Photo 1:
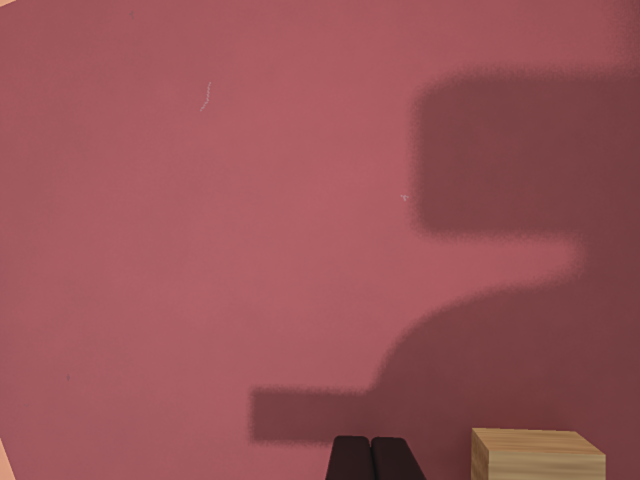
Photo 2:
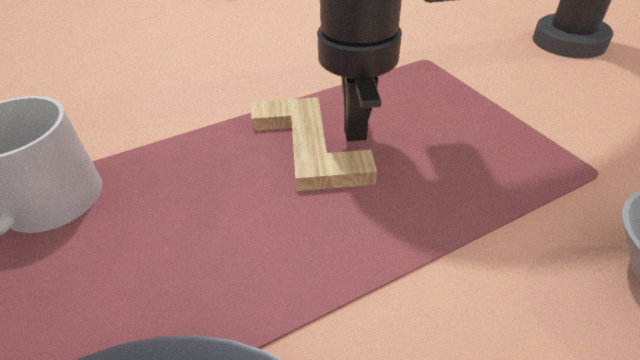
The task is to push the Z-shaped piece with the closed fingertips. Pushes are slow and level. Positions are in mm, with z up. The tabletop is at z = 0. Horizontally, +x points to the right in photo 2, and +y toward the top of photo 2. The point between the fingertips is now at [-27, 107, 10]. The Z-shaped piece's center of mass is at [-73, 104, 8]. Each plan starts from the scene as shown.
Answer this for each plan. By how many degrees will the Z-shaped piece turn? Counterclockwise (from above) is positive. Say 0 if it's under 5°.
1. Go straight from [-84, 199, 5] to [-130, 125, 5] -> 28
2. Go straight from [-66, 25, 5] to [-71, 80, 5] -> 0
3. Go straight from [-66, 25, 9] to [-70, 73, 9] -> 0
